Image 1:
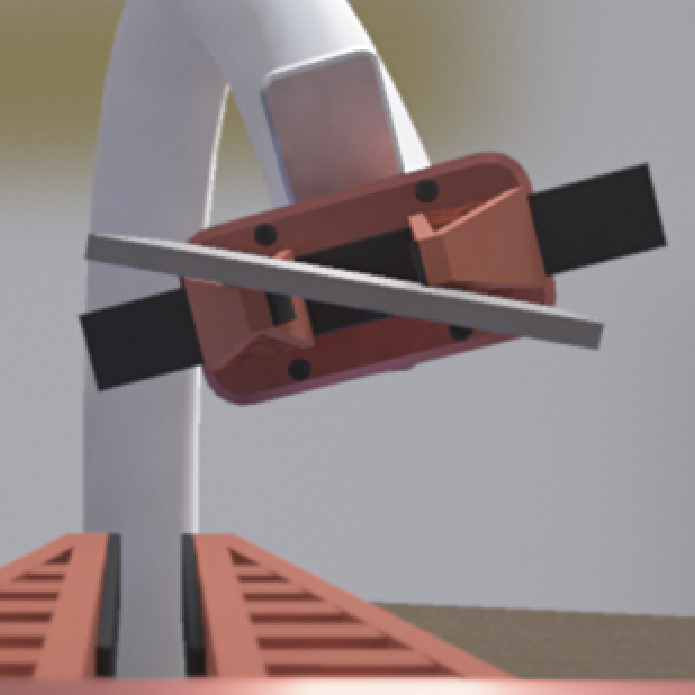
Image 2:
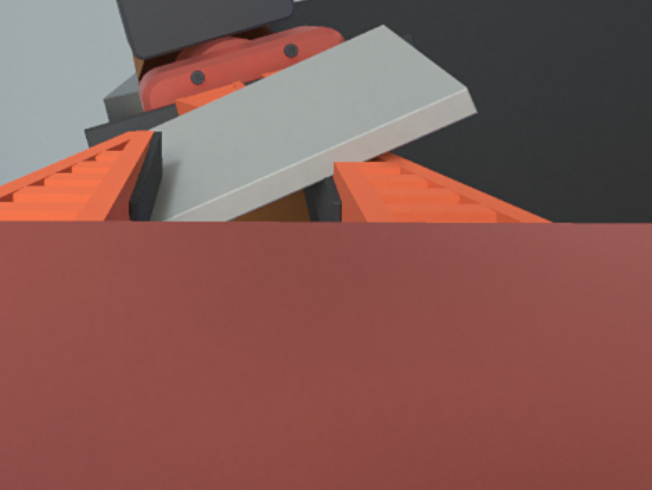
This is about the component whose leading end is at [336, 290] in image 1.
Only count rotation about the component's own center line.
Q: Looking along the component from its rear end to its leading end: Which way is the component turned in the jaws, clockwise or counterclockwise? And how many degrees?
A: counterclockwise, 25 deg

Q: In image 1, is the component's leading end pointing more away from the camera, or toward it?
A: toward

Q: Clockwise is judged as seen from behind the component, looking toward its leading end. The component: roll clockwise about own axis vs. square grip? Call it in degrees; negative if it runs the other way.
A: -25

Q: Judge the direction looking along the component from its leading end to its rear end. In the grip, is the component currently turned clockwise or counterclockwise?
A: clockwise
